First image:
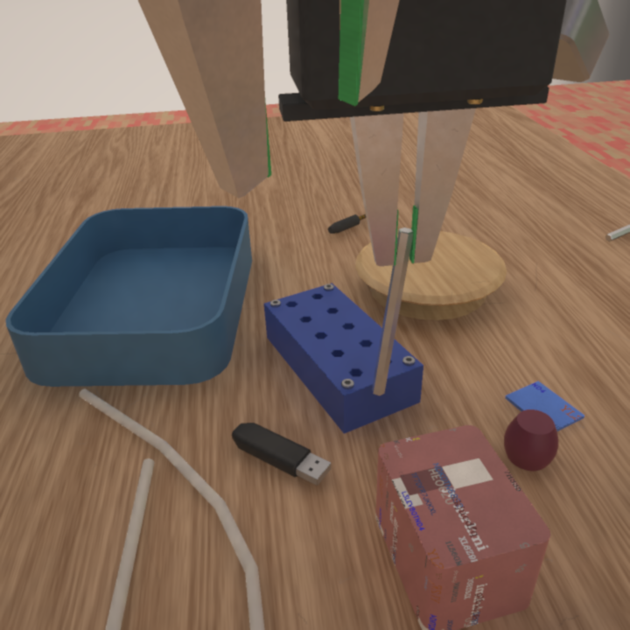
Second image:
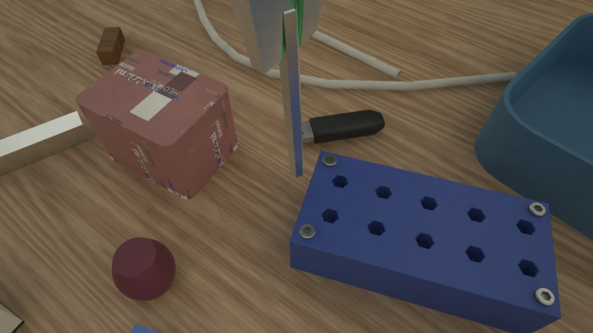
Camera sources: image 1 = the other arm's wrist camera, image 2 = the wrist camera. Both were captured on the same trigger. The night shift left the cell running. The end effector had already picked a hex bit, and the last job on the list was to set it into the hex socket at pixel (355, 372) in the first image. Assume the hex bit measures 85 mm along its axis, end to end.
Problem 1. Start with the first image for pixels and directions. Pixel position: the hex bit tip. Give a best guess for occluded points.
(377, 392)

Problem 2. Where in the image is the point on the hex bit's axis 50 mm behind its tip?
(393, 302)

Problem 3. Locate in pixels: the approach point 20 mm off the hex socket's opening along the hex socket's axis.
(356, 340)

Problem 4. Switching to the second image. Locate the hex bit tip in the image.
(297, 171)

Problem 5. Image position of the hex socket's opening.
(340, 181)

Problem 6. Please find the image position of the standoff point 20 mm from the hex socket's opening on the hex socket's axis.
(345, 151)

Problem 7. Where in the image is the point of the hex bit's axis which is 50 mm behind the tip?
(291, 96)

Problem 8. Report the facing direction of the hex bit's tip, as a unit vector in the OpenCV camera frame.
[0.05, 0.50, 0.87]

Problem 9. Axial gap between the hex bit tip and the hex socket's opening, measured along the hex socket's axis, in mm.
0.5 mm

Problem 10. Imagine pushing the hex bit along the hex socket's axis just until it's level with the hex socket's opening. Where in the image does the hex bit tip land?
(297, 172)

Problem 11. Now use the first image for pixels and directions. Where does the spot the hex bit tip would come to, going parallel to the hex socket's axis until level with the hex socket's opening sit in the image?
(377, 393)

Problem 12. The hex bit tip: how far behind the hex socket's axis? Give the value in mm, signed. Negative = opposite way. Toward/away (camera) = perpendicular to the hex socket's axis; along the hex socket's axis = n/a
-15.4

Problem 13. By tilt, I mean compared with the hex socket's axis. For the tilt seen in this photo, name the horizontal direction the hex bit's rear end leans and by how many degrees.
Right, 6°

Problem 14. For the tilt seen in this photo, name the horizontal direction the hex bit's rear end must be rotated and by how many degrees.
Left, 6°

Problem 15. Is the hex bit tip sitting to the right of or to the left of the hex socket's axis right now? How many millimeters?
Right, 11.1 mm

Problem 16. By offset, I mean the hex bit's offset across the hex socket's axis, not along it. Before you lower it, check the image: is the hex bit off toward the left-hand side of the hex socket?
No

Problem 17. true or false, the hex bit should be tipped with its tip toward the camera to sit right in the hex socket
false

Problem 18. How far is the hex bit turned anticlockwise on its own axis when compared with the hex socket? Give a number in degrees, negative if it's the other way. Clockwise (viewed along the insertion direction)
-20

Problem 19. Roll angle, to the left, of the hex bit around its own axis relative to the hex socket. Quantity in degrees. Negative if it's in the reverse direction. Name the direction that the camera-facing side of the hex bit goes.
20

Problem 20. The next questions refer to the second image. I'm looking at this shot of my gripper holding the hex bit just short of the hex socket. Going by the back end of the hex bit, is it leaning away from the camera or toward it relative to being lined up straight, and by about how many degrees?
Toward the camera, 7°

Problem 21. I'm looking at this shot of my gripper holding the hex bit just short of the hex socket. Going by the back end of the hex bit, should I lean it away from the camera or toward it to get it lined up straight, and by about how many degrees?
Away from the camera, 7°
